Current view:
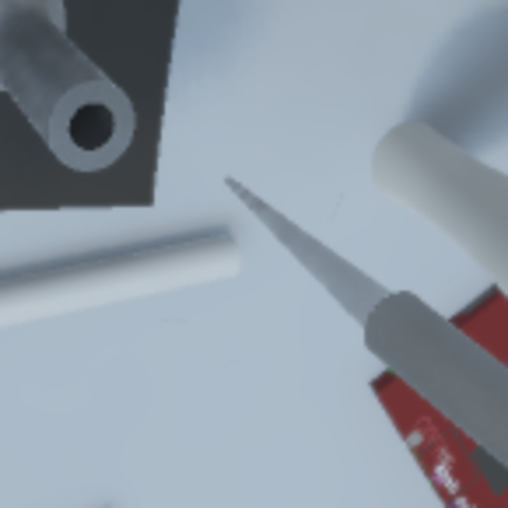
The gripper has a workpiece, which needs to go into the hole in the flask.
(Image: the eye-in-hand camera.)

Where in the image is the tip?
(228, 180)
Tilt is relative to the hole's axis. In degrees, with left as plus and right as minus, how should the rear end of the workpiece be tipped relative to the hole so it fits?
+6°
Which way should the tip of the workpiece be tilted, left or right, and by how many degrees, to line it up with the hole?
Right, 6 degrees
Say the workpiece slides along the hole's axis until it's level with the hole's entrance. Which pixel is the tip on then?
(207, 160)
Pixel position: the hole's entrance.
(91, 126)
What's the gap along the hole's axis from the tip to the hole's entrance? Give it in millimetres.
6.9 mm
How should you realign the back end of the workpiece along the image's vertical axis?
Tilt it up
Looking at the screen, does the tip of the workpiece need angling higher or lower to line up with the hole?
Lower
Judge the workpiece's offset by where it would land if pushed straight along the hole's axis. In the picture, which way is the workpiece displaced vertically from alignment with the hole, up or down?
Down
